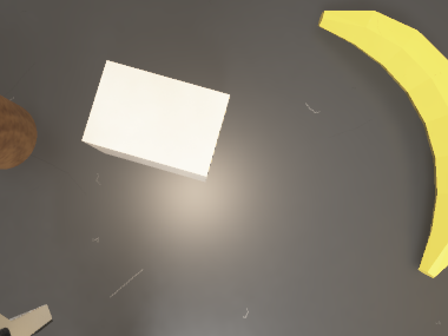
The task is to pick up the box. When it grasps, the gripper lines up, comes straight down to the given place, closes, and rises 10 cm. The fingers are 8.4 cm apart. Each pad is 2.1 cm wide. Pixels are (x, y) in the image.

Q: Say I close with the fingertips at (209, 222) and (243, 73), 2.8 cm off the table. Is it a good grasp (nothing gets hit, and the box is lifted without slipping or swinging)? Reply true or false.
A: true
